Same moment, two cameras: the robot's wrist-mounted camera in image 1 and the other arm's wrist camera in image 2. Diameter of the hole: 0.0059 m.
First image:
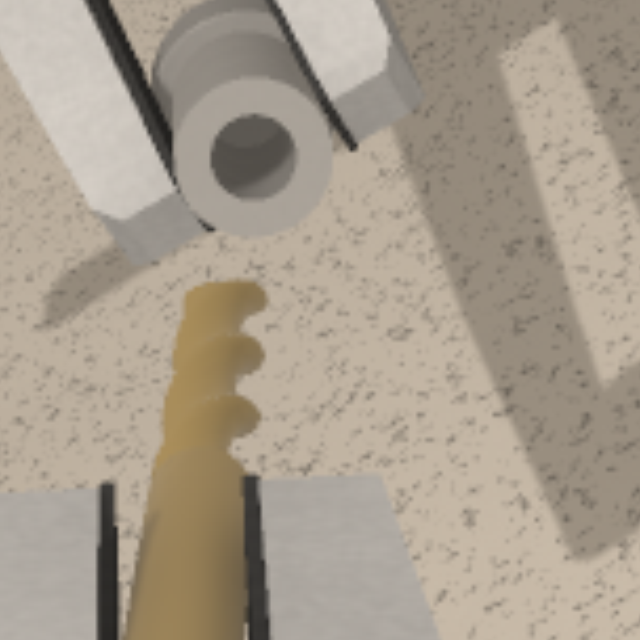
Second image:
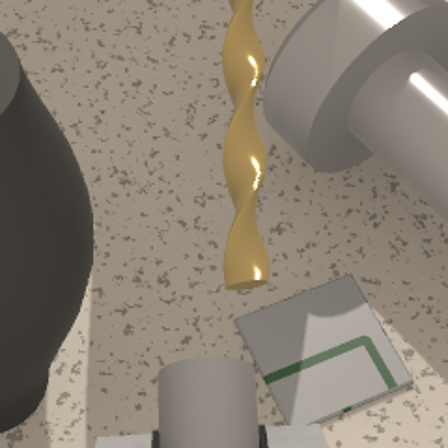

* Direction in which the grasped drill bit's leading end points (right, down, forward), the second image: [0.01, 0.85, -0.52]
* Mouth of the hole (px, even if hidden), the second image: [206, 373]
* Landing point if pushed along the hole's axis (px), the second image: [253, 384]
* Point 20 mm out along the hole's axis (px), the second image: [197, 207]

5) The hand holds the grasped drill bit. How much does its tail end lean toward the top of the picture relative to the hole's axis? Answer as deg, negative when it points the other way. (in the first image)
0

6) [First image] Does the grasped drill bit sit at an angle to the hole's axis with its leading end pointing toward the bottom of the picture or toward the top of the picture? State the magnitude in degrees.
0°
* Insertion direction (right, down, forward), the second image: [0.06, 0.84, -0.54]
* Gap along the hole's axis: 12.0 mm
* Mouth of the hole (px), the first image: [253, 157]

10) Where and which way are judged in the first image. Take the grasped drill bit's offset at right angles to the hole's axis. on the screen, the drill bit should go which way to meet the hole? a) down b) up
b

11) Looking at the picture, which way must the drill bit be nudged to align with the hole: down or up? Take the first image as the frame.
Up
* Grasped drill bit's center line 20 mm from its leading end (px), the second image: [244, 132]
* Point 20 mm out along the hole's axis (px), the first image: [263, 217]
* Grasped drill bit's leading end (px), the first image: [225, 300]

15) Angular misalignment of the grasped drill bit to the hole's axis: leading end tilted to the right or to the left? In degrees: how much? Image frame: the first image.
3° right

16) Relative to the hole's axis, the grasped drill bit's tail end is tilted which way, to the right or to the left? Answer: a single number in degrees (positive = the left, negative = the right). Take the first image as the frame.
3
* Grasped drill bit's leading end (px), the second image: [246, 285]
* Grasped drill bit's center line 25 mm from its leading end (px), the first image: [213, 403]
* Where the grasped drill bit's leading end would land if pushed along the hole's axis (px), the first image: [221, 260]

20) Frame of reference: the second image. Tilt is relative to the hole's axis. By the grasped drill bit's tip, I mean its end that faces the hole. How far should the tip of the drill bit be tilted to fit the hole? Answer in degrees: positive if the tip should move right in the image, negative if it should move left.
+3°

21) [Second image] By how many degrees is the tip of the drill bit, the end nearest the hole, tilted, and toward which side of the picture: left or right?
3° to the left
